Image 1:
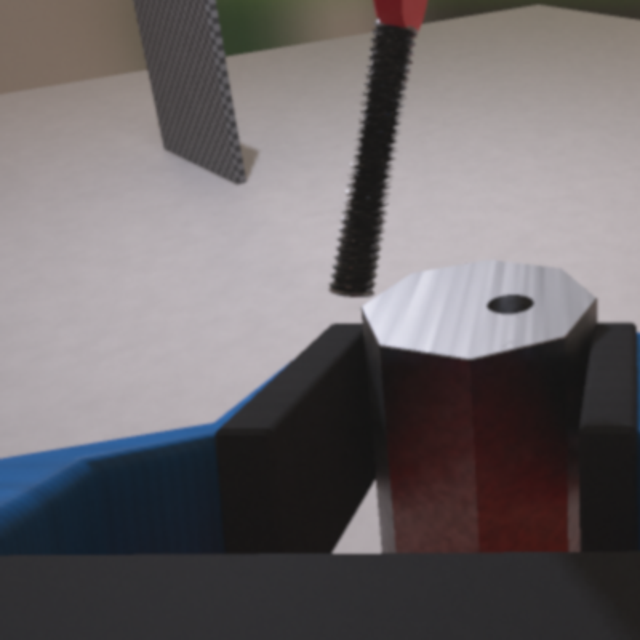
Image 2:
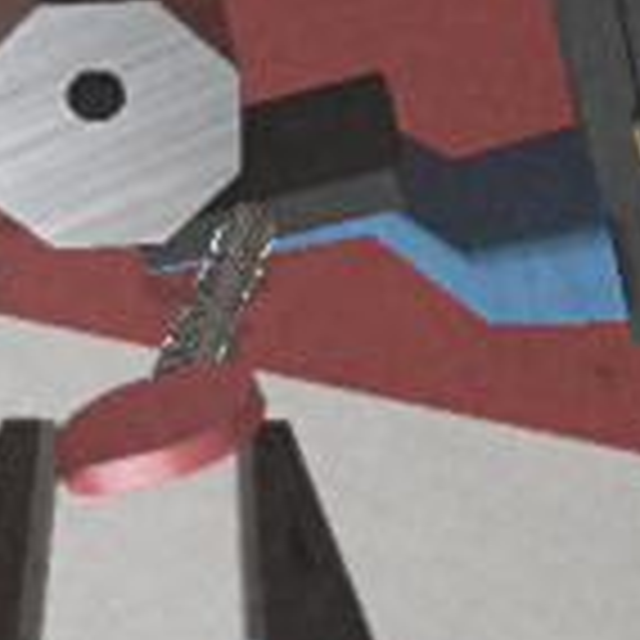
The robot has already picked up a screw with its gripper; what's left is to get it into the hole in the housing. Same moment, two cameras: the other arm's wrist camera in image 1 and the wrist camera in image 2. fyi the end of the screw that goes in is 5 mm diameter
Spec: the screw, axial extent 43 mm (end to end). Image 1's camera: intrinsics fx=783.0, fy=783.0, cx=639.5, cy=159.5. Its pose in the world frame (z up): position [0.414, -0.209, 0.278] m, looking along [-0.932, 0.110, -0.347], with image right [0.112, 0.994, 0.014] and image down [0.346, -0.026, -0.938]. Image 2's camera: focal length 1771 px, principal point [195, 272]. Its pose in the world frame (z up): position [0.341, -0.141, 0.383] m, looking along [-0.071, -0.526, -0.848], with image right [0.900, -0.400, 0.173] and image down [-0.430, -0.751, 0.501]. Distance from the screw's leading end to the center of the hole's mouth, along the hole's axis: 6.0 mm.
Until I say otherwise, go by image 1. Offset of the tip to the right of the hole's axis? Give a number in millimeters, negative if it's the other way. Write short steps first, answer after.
Tip at [351, 293], hole at [510, 304]
Gap along the axis ≈ 6.0 mm
Pushed straight in, it lands at [355, 343]
Its miss has a component of 156.6 px to the left
Scale that way ≈ 8.74 px/mm
Offset = 156.6 / 8.74 = 17.9 mm
Final answer: -17.9
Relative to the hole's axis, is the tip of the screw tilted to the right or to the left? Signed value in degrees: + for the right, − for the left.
-12
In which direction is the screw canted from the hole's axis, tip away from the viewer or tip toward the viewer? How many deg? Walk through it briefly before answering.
If it were straight, the screw would be seen about 67° from end-on
It's seen about 80° from end-on
Its rear end leans 80 - 67 = 13° away from the viewer, so its tip points toward the viewer
Final answer: Toward, 13 degrees
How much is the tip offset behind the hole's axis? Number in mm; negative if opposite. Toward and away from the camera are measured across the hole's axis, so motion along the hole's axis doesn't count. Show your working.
Image 1: tip at [351, 293], hole at [510, 304]
Image 2: tip at [251, 225], hole at [96, 95]
Let g be the gap along the axis, d the offset away from image 1's camera, and s the offset to the right in image 1
s ≈ -17.9 mm
In image 1 it looks 2.2 mm out along the axis: 0.91 g + 0.41 d + 0.04 s = 2.2
In image 2 it looks 14.5 mm across the axis (right is positive): -0.86 d - 0.52 s = 14.5
Solving: g = 5.9 mm, d = -6.0 mm
Final answer: -6.0
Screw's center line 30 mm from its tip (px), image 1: [396, 26]
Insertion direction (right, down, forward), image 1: [-0.01, 0.97, 0.25]
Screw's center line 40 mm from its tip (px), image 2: [144, 454]
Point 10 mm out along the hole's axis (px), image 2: [99, 144]
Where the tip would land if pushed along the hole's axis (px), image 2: [245, 195]
